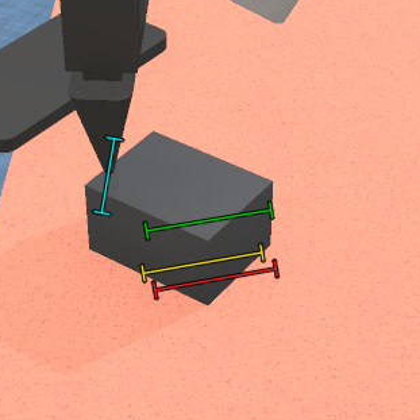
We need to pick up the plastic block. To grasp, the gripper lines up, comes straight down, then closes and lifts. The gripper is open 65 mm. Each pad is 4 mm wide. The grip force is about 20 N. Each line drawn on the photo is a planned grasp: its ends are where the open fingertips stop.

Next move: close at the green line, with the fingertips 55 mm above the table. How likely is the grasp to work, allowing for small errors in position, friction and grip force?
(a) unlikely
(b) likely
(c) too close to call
a
